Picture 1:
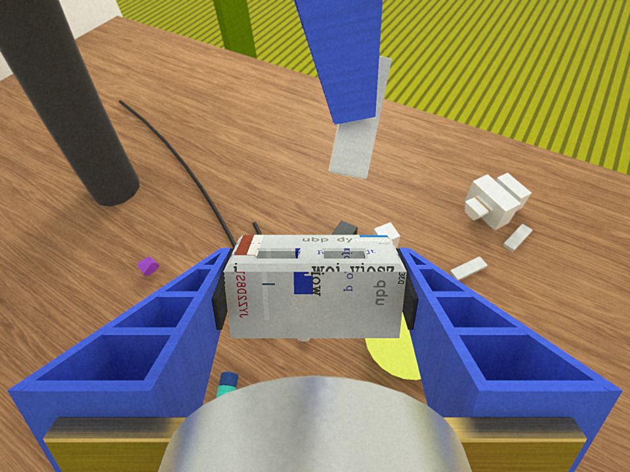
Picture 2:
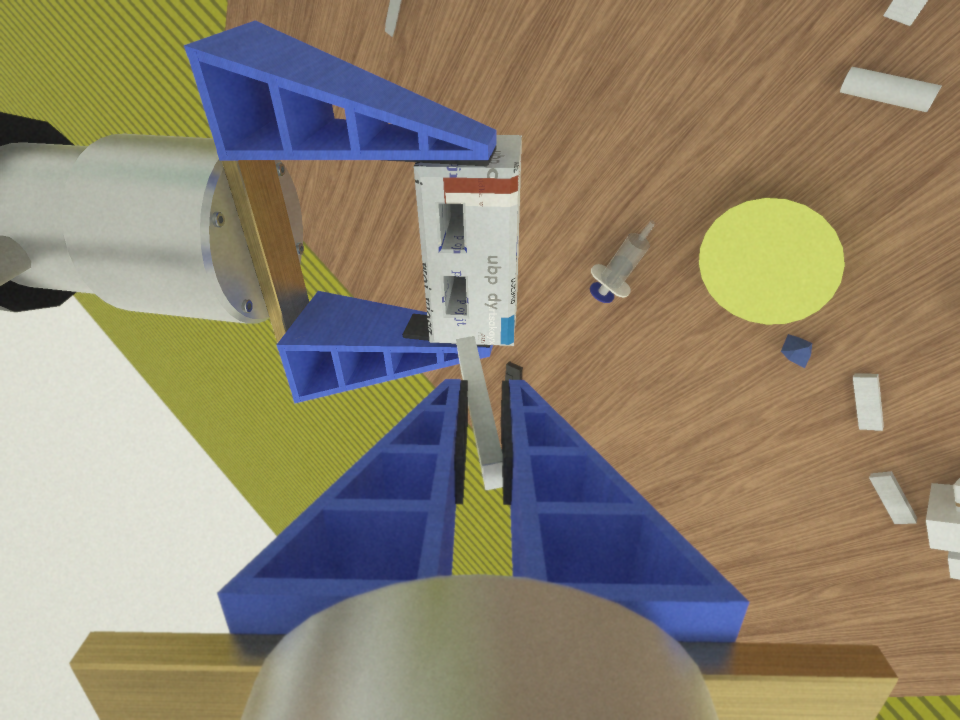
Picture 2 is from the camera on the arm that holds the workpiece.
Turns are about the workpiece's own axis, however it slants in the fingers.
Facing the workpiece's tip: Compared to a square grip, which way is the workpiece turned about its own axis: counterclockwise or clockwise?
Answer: Clockwise

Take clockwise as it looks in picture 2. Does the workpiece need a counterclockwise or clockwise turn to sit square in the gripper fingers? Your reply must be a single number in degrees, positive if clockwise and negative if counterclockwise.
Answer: 4
